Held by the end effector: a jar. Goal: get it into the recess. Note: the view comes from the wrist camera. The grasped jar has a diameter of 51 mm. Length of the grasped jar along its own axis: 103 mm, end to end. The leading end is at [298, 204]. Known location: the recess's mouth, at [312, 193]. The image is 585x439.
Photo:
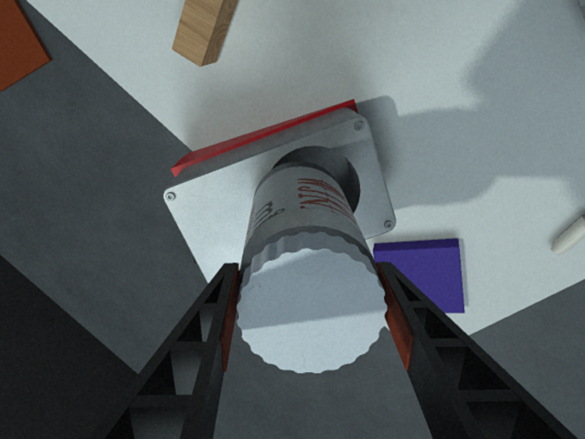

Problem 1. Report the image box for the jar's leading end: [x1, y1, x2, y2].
[256, 163, 339, 241]
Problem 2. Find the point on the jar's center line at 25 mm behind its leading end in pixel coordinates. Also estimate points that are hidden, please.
[300, 221]
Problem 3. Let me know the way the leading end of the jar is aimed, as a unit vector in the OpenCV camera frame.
[-0.03, -0.38, 0.92]
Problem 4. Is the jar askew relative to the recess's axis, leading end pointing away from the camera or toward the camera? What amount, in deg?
1° toward
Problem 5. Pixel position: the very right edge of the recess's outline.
[359, 183]
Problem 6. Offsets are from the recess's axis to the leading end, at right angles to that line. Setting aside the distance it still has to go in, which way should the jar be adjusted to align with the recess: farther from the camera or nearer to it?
Nearer
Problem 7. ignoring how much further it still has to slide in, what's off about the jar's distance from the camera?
it's too far
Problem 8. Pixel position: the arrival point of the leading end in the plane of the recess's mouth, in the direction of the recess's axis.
[298, 202]
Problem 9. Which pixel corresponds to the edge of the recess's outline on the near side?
[303, 146]
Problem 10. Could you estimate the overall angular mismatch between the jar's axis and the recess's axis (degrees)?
1
